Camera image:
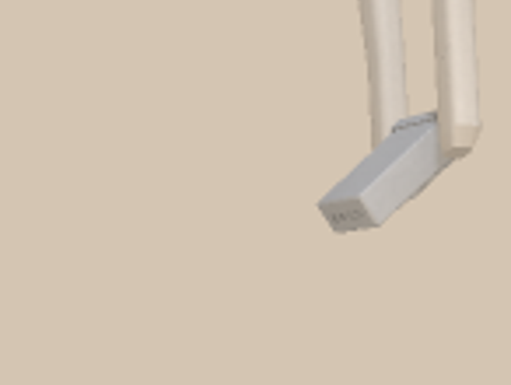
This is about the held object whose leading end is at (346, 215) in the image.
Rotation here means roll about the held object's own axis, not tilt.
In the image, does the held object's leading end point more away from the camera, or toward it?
Toward
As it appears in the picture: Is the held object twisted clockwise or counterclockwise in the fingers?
Clockwise
